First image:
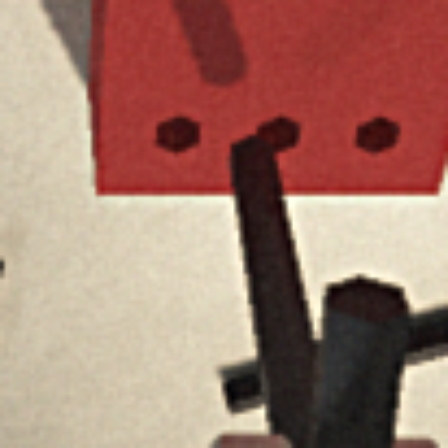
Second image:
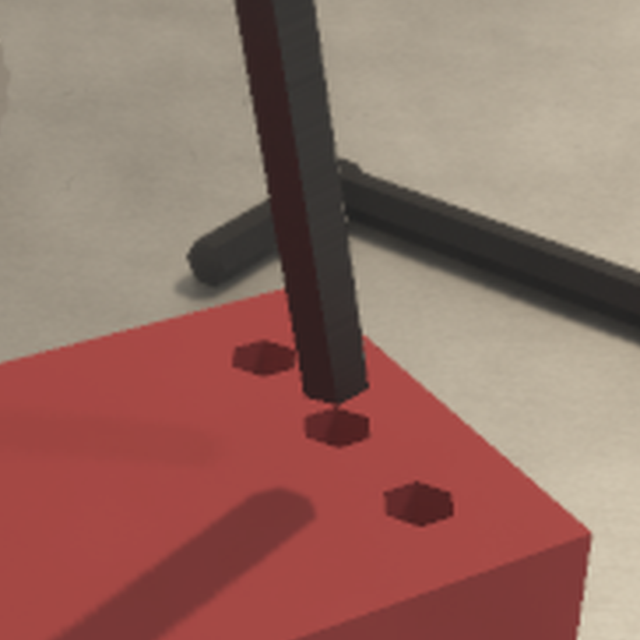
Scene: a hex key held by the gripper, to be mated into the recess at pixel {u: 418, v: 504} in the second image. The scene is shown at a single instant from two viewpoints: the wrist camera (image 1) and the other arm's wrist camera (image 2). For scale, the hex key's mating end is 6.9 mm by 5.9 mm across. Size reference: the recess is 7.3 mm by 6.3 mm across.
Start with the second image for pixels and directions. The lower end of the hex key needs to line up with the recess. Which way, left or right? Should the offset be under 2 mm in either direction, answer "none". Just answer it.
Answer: Right
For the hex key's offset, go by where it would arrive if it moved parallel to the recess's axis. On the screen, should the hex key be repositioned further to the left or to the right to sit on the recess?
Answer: It should be repositioned further to the right.
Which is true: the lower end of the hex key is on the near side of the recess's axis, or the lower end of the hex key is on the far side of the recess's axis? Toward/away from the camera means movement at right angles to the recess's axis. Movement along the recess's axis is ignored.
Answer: Far side
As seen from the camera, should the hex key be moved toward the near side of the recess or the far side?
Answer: near
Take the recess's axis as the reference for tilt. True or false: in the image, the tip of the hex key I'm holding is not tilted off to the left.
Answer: True
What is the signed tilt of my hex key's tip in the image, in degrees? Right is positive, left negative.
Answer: 8.3°
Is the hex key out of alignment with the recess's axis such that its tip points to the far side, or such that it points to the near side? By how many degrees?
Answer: Far side, 11.2°
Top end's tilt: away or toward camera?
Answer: toward
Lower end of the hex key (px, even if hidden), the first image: (251, 154)
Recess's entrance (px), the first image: (178, 134)
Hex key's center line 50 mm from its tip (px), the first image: (289, 365)
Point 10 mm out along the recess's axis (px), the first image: (185, 180)
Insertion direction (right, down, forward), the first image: [-0.06, -0.65, 0.76]
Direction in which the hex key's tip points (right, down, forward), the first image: [0.01, -0.45, 0.89]
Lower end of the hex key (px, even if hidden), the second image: (336, 383)
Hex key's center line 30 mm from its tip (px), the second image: (291, 107)
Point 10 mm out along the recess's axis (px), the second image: (426, 412)
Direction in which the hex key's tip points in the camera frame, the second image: [0.11, 0.66, 0.74]
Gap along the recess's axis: 9 mm
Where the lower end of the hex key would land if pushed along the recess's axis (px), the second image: (332, 468)
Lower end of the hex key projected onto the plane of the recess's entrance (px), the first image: (242, 112)
